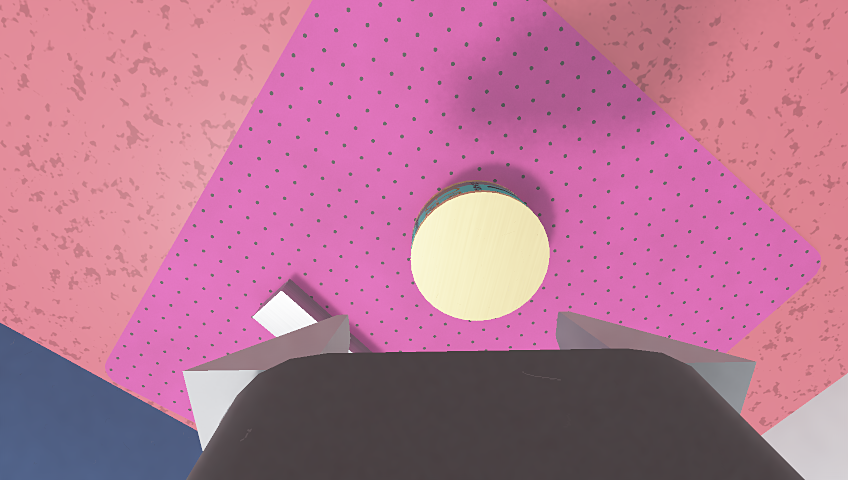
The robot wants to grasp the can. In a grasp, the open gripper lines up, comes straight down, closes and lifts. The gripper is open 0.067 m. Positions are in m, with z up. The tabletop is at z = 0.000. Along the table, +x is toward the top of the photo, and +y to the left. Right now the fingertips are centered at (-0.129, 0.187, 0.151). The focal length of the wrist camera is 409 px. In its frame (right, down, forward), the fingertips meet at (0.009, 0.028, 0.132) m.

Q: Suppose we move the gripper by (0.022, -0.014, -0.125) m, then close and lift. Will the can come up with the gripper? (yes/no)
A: no

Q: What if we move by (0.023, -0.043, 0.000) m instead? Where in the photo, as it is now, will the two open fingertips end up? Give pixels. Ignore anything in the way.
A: (487, 261) and (705, 258)

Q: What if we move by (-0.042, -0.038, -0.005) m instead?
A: (462, 418) and (643, 415)

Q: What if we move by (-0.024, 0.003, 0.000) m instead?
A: (343, 387) and (539, 384)

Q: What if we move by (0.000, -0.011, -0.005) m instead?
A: (384, 318) and (584, 315)
